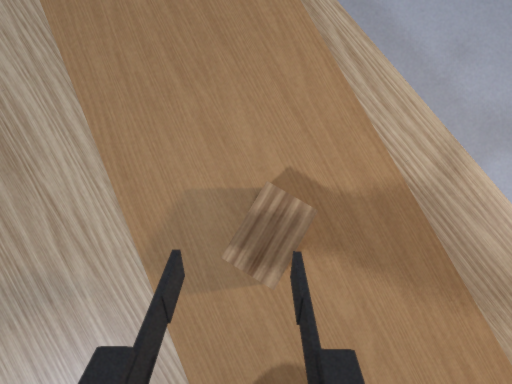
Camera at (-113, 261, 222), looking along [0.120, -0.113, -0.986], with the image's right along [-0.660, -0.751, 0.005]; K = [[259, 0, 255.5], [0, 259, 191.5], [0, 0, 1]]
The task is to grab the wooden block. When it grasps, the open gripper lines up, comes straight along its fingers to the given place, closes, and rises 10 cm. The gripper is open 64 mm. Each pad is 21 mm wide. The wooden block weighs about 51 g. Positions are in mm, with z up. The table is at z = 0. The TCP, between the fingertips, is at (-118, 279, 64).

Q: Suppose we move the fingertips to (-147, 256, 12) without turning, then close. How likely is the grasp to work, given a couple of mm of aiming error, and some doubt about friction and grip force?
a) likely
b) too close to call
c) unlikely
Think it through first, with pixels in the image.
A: Open fingertips: (246, 263) and (328, 264)
Their height above the table: 12 mm
Way in: a finger hits the wooden block at (245, 272).
Answer: c

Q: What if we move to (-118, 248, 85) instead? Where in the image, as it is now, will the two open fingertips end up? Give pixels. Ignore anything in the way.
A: (219, 225) and (341, 227)

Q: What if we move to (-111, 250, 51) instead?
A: (215, 221) and (313, 222)

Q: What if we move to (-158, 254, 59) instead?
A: (260, 283) and (366, 285)

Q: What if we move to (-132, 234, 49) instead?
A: (255, 229) and (352, 231)

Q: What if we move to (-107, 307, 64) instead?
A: (133, 279) and (243, 280)

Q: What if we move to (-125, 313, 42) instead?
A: (158, 301) and (255, 302)

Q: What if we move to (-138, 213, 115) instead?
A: (304, 203) and (459, 206)
